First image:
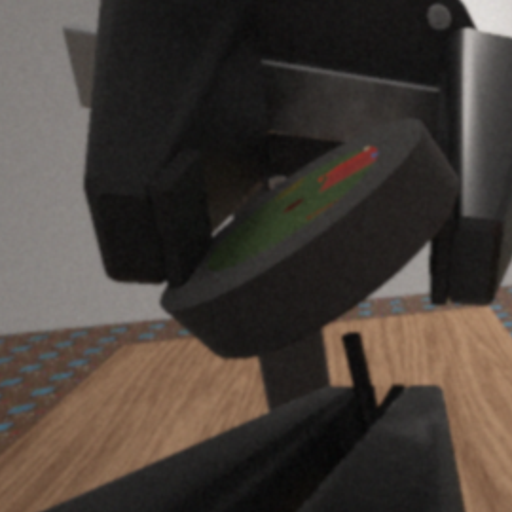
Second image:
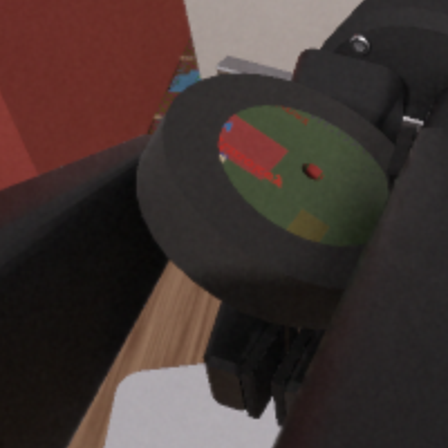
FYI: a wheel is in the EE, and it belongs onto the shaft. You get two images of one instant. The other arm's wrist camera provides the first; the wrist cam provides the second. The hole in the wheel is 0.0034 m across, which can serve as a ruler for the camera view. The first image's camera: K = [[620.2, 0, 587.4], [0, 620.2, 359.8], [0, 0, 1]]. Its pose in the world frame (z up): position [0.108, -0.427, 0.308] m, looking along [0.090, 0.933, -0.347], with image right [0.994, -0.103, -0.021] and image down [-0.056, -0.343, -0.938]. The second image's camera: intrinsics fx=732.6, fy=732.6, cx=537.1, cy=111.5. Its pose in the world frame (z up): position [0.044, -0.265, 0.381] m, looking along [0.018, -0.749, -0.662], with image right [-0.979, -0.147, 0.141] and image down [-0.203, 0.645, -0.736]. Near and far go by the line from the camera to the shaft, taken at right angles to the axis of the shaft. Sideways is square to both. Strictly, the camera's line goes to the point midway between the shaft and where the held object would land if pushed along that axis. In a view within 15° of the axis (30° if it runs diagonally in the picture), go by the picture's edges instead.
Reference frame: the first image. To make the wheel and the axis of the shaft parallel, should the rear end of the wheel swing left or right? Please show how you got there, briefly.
Leading end at (339, 258)
10 mm back along its center line: (290, 201)
If it were straight, that would be at (324, 190)
The difference has a component of 36.0 px left
At about 7.83 px/mm, that's 36.0 / 7.83 = 4.6 mm
Its rear end leans asin(4.6 / 10) = 27° that way, so its leading end points right
Answer: right
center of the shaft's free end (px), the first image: (351, 336)
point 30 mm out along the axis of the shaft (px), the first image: (305, 135)
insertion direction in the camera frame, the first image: [0.00, 0.85, 0.53]
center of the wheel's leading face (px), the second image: (282, 213)
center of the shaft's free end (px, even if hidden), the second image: (288, 270)
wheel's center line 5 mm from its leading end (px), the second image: (298, 191)
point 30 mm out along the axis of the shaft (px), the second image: (288, 111)
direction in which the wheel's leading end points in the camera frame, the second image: [-0.60, 0.71, 0.37]
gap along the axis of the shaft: 12.4 mm
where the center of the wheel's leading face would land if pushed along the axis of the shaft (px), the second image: (283, 274)
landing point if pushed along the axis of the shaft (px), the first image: (355, 332)
